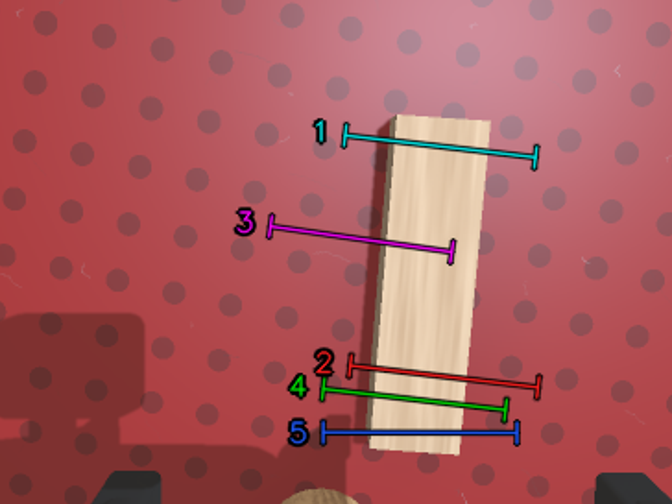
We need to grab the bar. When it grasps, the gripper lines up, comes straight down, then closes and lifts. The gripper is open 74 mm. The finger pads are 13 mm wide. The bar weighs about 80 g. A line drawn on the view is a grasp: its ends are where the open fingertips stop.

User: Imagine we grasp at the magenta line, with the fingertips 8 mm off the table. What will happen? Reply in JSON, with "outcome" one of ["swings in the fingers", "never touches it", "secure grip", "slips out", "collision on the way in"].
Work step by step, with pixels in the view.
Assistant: Open fingertips: [270, 226] and [451, 251]
Way in: a finger hits the bar at [475, 279].
Answer: {"outcome": "collision on the way in"}
